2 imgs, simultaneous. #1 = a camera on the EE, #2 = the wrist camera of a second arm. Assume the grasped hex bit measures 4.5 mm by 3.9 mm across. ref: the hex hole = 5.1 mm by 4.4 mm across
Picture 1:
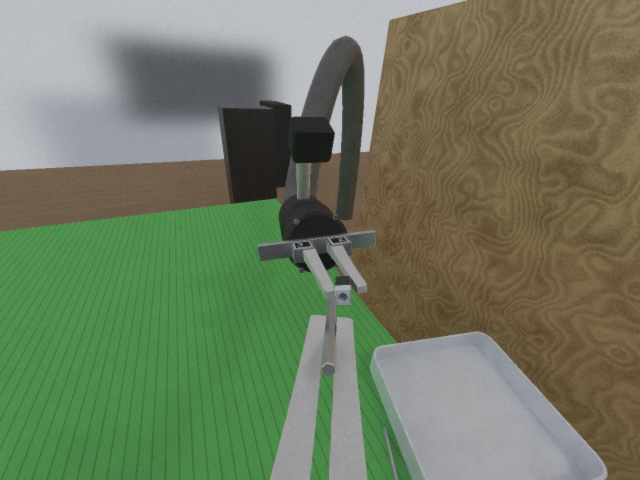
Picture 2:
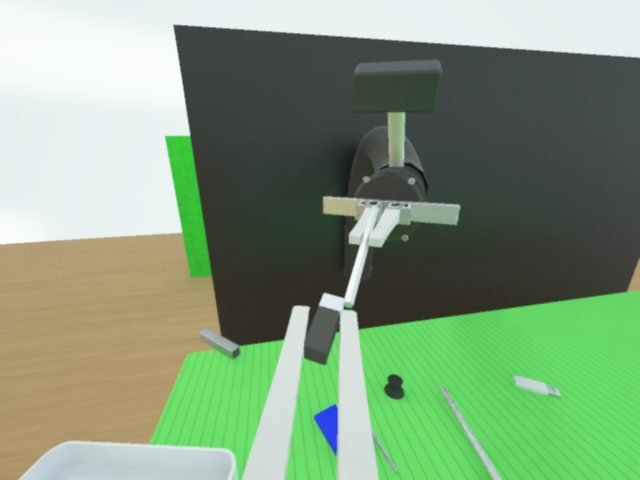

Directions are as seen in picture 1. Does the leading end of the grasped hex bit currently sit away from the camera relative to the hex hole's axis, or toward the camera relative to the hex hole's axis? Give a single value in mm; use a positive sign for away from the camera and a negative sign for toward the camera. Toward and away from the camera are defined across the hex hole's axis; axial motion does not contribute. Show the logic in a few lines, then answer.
Picture 1: tip at (332, 297), hex hole at (343, 297)
Picture 2: tip at (347, 305), hex hole at (333, 302)
Let g be the gap along the axis, d the offset away from picture 1's camera, and s the offset to the right in picture 1
s ≈ -5.9 mm
In picture 1 it looks -0.1 mm out along the axis: 0.37 g + 0.93 d + 0.05 s = -0.1
In picture 2 it looks 1.0 mm out along the axis: 0.82 g - 0.55 d - 0.14 s = 1.0
Solving: g = 0.3 mm, d = 0.1 mm
Final answer: 0.1
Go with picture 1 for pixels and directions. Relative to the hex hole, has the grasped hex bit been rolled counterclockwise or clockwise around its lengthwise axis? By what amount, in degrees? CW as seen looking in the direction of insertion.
Unclear from this view: probably between 15° clockwise and 14° counterclockwise. I'd look again from closer, or from another side.
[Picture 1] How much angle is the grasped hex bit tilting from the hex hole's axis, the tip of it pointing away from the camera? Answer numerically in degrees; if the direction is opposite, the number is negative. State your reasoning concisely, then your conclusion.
Tip at (332, 297)
50 mm back along its center line: (329, 342)
If it were straight, that would be at (328, 352)
The difference has a component of 10.4 px toward the camera
At about 2.7 px/mm, that's 10.4 / 2.7 = 3.9 mm
Its rear end leans asin(3.9 / 50) = 4° that way, so its tip points away from the camera
Final answer: 4
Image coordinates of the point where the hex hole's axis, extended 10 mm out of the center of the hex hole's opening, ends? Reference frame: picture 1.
(343, 305)
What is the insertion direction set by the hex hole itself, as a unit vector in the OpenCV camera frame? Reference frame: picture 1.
[0.08, -0.16, 0.98]
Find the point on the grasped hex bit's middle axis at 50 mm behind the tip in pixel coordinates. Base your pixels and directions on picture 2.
(369, 226)
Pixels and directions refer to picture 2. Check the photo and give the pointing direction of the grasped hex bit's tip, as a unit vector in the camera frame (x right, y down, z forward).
[-0.31, 0.67, -0.67]
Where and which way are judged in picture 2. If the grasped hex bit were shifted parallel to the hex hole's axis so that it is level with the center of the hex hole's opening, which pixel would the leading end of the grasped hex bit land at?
(347, 305)
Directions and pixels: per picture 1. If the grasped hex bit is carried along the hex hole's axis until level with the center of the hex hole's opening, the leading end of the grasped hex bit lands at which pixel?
(332, 297)
